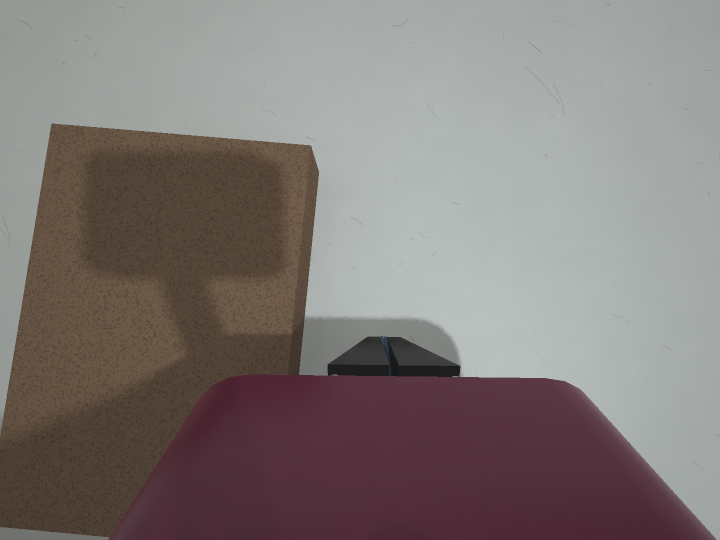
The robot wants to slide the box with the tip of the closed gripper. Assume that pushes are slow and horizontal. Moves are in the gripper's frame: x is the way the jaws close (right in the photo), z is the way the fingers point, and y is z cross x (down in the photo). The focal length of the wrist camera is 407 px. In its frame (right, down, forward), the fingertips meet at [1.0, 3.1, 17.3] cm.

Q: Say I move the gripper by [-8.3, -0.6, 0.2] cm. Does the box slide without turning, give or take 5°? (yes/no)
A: yes

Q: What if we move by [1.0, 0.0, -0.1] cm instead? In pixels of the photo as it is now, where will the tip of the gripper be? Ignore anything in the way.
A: [406, 345]

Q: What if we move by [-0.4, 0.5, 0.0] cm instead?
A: [374, 352]
